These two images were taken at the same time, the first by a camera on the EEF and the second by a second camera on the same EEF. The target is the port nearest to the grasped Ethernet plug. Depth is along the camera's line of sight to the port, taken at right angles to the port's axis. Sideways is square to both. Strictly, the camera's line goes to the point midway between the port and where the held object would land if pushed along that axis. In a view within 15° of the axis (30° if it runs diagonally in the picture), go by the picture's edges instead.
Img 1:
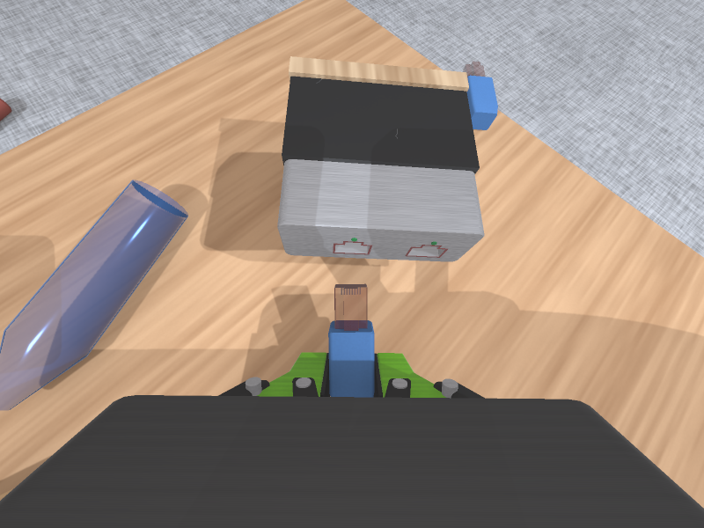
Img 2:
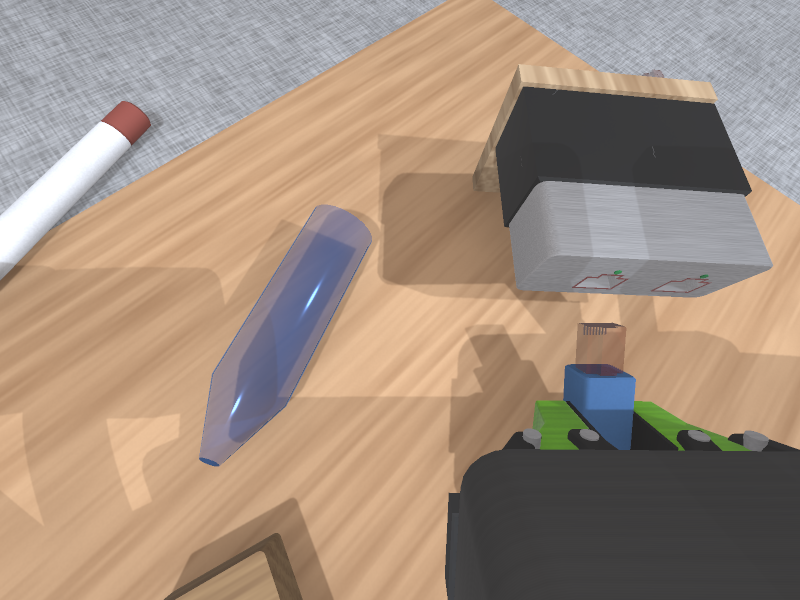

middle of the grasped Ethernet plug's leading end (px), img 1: (350, 285)
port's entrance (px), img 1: (352, 249)
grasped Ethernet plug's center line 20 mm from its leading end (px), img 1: (351, 339)
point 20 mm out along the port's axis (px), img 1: (351, 302)
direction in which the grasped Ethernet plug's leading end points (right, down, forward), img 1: [-0.01, -0.99, -0.12]
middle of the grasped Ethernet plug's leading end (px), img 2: (601, 324)
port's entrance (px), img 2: (599, 283)
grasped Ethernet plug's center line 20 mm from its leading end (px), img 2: (597, 385)
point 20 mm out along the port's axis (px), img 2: (612, 344)
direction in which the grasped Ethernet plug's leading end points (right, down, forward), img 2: [-0.01, -0.99, -0.12]
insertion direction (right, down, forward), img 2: [0.01, -0.93, 0.35]
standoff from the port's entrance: 13 mm
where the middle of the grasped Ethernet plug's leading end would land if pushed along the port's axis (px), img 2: (593, 286)
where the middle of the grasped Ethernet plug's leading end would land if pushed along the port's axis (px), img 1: (351, 252)

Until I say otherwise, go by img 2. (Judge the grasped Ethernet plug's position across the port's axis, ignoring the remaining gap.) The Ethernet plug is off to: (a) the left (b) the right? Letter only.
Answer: a

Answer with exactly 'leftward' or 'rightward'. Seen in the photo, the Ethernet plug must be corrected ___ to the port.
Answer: rightward

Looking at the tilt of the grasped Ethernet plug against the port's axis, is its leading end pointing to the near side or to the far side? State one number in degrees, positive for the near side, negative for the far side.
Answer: +24.8

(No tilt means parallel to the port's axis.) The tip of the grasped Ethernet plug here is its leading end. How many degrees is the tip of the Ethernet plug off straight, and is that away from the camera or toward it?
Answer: 24.8°, toward the camera

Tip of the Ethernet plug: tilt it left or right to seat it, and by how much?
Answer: Left by 13.3°

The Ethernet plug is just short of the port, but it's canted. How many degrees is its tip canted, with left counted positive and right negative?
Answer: -13.3°

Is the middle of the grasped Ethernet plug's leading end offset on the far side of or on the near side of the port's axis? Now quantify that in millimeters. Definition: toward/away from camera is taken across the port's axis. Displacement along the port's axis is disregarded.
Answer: 3 mm to the far side

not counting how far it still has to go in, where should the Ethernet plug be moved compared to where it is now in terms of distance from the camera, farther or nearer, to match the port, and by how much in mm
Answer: nearer, 3 mm
